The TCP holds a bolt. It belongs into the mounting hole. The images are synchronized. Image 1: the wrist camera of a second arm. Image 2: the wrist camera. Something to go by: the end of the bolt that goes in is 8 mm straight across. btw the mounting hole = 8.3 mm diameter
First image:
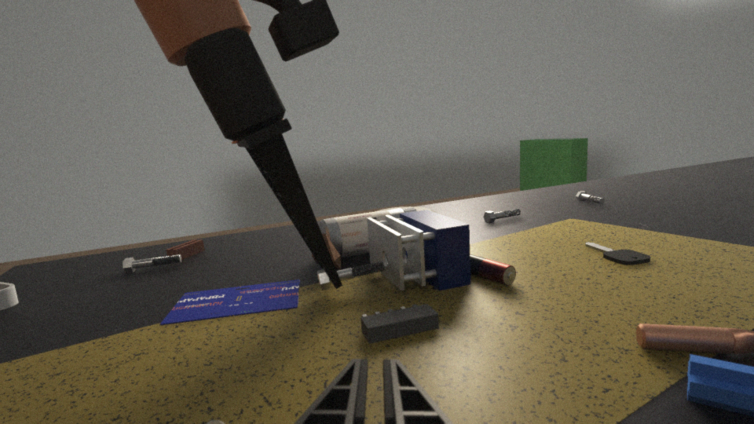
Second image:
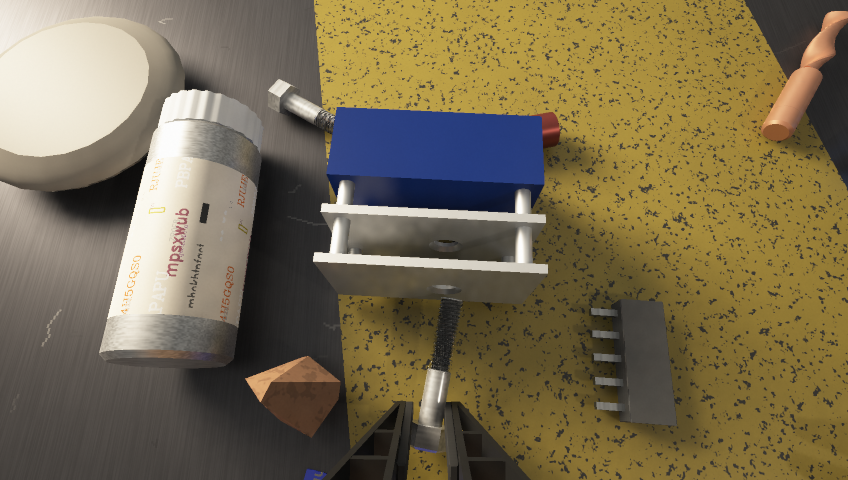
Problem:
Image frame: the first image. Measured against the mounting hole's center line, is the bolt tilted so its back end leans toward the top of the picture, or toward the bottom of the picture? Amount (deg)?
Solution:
Down, 3 deg

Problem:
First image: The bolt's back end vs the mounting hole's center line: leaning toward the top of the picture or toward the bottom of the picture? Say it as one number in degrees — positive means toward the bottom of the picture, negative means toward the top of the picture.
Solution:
3

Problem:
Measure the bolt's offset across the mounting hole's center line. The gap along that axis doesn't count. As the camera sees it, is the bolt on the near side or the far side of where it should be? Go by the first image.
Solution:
the near side

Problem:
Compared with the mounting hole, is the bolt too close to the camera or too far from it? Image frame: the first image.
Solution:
Too close

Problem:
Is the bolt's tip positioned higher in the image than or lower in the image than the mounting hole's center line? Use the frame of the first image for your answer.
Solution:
Lower

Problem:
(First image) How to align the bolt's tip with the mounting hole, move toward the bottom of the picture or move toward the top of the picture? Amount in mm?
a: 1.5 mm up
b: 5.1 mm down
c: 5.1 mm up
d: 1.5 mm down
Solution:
c

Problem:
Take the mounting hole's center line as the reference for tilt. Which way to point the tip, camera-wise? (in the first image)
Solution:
Away from the camera.

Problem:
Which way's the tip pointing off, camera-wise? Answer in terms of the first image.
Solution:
Toward the camera.
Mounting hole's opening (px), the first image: (384, 258)
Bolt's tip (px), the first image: (383, 265)
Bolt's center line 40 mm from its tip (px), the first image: (329, 278)
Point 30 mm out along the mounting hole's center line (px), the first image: (344, 265)
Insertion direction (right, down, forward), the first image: [0.95, -0.12, 0.30]
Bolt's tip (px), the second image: (452, 299)
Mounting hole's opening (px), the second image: (443, 289)
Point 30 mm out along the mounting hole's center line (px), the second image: (439, 384)
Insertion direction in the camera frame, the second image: [0.05, -0.93, 0.35]
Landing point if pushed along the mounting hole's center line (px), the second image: (452, 293)
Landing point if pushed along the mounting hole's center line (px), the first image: (386, 265)
